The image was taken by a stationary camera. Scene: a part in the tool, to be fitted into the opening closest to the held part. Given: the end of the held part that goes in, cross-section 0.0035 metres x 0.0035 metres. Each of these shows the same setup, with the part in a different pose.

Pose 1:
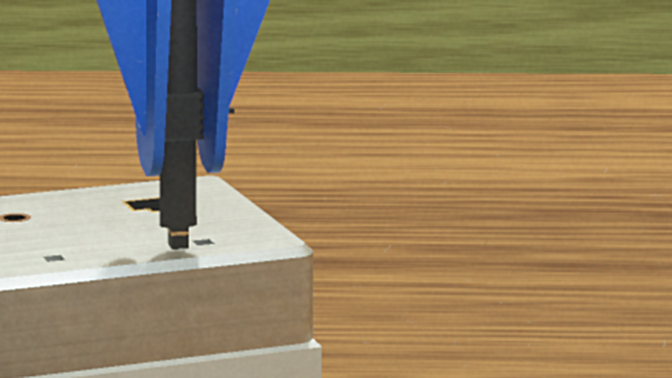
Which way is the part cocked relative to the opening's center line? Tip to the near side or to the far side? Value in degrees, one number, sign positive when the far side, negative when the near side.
-1
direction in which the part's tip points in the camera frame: [-0.01, 0.95, 0.33]

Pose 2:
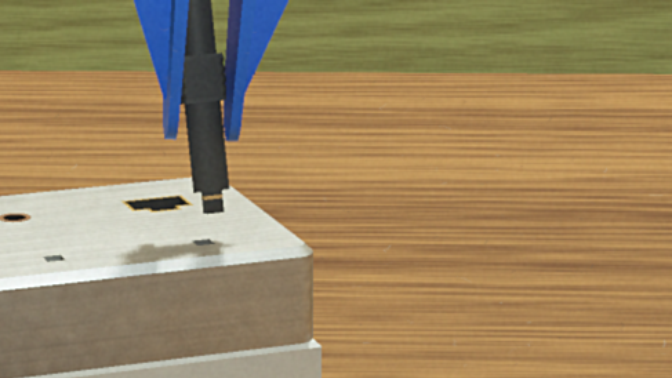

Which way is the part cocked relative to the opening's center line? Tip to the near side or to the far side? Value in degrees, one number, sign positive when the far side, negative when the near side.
-13
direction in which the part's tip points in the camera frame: [0.10, 0.99, 0.12]

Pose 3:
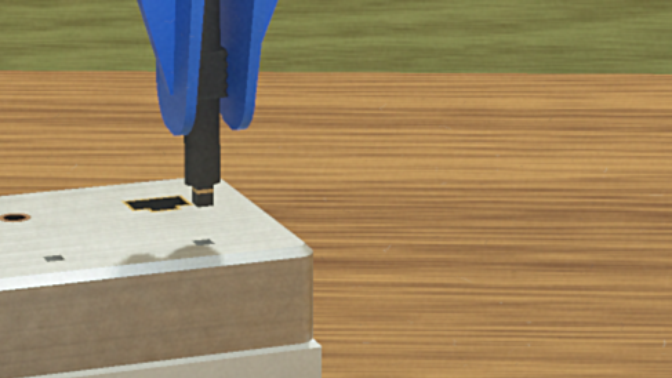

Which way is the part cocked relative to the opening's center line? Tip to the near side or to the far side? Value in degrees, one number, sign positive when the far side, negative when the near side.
0
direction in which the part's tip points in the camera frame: [0.00, 0.94, 0.35]
